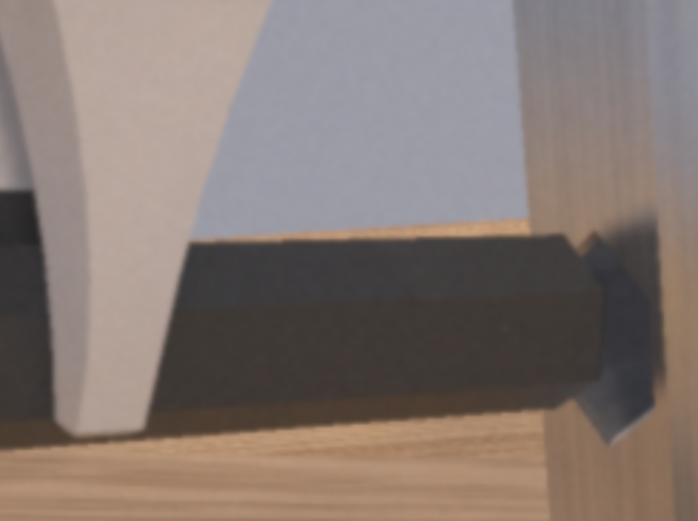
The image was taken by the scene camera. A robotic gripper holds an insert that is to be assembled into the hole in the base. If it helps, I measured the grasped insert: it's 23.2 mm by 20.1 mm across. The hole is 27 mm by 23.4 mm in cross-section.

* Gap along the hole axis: 3 mm
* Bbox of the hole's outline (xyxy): [555, 242, 650, 435]
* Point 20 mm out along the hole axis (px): (464, 364)
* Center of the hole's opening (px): (601, 339)
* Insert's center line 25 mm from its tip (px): (395, 330)
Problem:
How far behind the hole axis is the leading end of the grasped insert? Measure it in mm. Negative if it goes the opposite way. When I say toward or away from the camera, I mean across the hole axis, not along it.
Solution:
2
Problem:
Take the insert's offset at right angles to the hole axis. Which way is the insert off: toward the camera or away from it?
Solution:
Away from the camera, 2 mm.
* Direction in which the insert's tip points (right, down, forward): [0.81, -0.08, 0.58]
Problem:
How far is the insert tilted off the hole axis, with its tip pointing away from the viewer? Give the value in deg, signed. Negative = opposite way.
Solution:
3.5
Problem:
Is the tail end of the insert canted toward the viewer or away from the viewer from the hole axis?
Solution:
Toward
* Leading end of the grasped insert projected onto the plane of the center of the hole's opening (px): (590, 318)
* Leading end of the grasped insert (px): (567, 322)
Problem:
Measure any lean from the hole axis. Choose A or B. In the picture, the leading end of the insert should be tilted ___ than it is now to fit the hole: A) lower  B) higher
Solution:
B
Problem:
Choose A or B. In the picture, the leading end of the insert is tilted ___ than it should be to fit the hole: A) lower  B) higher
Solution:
A
